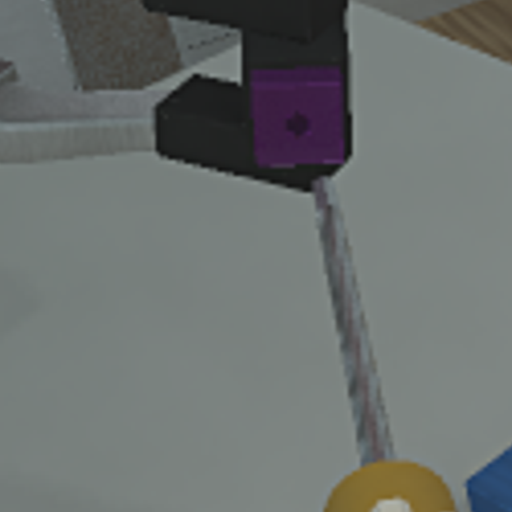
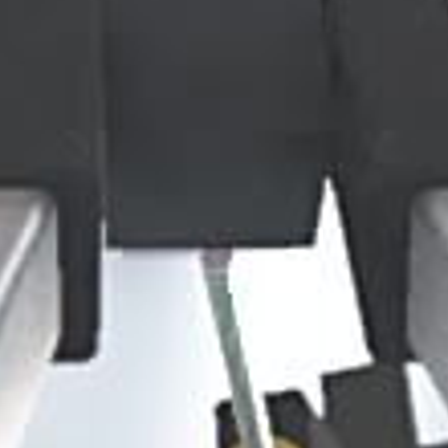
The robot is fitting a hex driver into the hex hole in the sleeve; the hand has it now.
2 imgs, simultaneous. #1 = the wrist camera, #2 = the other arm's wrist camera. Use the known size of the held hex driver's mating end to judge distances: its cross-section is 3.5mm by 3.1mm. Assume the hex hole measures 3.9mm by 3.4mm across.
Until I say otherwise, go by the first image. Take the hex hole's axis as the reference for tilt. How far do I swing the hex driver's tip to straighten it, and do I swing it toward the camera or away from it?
7°, toward the camera

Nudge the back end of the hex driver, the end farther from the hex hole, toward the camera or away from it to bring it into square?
Away from it

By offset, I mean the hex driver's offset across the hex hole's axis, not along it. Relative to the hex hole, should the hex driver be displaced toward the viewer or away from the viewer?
Away from the viewer

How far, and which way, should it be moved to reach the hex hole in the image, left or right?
3 mm left

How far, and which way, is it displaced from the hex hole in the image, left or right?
3 mm right

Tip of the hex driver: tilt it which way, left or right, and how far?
3° to the right

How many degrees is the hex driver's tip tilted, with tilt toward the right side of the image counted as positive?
-3°

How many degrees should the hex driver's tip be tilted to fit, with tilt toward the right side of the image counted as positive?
3°
